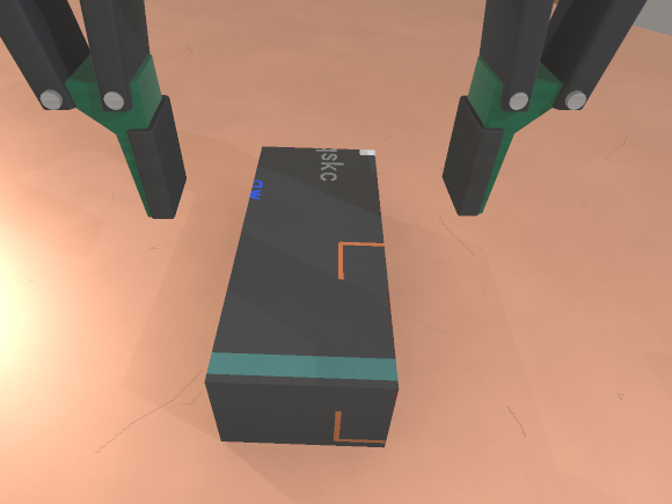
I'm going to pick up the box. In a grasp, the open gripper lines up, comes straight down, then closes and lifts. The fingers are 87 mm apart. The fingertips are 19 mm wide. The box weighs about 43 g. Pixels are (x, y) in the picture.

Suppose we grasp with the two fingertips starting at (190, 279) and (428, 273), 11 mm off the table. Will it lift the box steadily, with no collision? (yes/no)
yes
